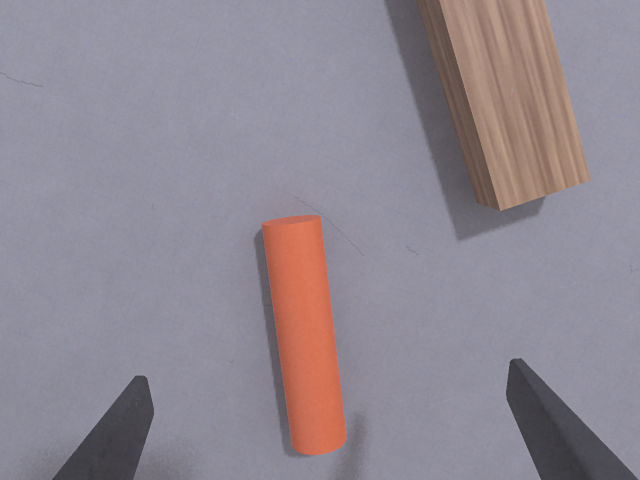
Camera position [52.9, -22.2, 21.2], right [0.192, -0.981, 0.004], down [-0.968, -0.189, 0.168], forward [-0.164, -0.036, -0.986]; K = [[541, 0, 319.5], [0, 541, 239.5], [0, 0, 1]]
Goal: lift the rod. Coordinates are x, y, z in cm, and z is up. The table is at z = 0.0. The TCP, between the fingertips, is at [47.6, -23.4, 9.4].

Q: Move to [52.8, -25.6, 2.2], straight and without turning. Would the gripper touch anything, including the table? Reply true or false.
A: true

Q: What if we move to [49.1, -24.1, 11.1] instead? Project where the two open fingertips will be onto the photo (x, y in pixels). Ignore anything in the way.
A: [165, 370] and [586, 351]

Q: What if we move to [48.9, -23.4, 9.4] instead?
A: [157, 343] and [522, 327]
